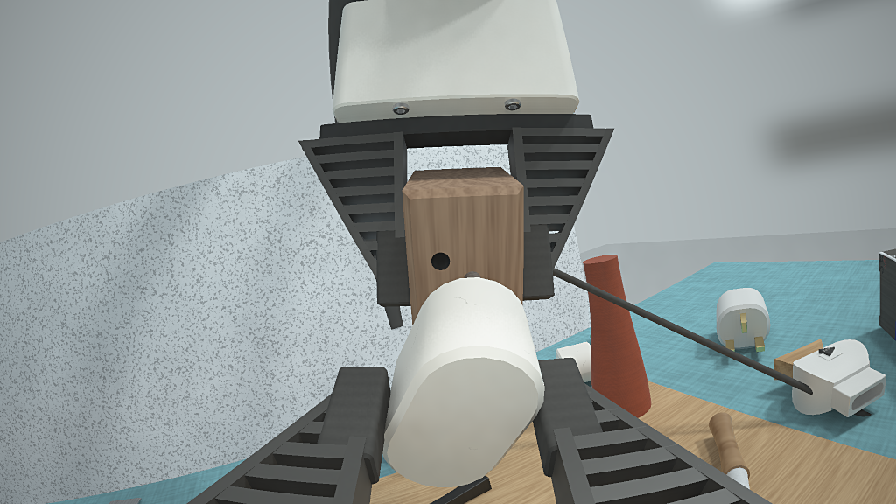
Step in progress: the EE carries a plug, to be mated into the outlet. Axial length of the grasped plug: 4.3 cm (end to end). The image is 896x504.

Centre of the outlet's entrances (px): x=442, y=295
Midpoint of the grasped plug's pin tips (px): x=457, y=308
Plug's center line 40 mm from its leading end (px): x=458, y=421
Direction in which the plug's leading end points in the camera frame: [0.01, -0.40, 0.91]
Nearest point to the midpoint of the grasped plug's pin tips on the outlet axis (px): x=442, y=302

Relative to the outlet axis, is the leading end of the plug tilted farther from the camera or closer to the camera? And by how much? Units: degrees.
Closer, 7°

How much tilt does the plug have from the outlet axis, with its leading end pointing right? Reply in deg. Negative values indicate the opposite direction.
+1

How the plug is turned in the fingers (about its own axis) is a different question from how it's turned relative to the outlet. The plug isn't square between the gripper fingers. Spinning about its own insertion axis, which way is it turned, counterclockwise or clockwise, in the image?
clockwise

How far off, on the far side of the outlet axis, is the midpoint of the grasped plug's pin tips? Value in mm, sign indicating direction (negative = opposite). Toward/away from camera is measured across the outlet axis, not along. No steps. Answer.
+1.9

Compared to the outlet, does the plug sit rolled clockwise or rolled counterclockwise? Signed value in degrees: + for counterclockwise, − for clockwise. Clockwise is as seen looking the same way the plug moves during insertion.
-25
